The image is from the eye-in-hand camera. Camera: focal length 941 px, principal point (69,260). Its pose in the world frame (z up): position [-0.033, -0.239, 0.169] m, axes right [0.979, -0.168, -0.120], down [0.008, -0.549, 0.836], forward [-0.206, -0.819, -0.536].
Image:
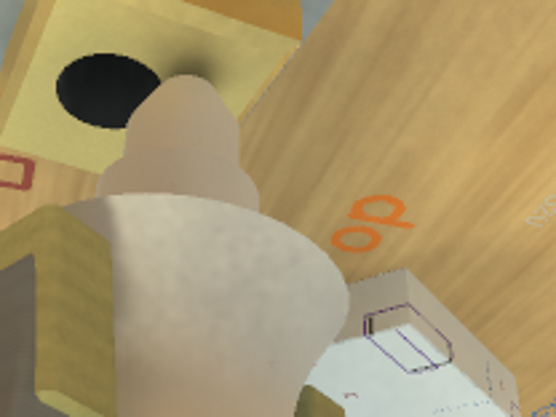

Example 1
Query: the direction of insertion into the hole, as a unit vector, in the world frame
[0.00, 0.00, -1.00]
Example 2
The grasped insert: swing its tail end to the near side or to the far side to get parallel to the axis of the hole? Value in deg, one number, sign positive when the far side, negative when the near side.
+1
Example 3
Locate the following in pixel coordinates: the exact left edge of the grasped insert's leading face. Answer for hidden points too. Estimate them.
(157,93)
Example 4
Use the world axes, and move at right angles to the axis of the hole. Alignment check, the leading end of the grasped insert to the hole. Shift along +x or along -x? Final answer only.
-x
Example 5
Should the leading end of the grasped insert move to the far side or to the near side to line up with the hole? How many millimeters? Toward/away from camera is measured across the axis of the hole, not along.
2.0 mm to the far side
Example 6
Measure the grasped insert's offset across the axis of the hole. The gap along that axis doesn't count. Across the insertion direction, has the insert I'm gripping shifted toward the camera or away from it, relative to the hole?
It has shifted toward the camera.
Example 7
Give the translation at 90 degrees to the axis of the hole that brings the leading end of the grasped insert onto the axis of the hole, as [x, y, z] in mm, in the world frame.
[-10.8, -0.2, 0.0]
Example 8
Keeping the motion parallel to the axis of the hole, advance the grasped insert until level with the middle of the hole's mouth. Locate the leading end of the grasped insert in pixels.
(187,89)
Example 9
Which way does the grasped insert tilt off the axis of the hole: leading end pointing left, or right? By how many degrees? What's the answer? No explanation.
1 deg right
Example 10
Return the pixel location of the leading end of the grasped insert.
(186,96)
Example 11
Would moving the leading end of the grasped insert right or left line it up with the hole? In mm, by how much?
10.7 mm left
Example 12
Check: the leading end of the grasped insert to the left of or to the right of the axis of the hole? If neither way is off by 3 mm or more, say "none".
Right
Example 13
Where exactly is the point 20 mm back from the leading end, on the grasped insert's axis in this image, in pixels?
(175,212)
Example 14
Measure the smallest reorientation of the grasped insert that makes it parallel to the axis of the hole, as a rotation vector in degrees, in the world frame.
[1, 1, 0]
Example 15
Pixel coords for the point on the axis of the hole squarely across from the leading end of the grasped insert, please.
(108,100)
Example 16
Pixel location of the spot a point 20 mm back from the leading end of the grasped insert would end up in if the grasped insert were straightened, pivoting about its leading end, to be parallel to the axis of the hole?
(178,215)
